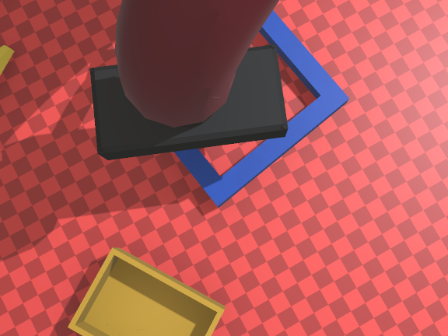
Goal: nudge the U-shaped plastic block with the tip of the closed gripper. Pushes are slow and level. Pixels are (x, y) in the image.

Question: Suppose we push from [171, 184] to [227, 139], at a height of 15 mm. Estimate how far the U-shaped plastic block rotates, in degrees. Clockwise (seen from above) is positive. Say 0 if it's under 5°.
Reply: 0
